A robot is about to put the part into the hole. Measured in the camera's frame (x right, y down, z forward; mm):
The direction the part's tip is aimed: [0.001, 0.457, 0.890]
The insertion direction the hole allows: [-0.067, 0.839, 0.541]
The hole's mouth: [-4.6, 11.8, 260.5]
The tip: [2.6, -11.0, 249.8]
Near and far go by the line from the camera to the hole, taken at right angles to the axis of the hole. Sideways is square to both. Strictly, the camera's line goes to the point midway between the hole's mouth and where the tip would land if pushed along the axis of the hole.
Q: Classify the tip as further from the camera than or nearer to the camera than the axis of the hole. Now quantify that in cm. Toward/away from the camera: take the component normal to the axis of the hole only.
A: 0.36 cm further

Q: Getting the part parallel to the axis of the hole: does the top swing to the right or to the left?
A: Right

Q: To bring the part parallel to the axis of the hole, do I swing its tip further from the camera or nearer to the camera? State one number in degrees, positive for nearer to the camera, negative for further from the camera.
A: 30

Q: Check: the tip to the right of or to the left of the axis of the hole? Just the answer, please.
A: Right
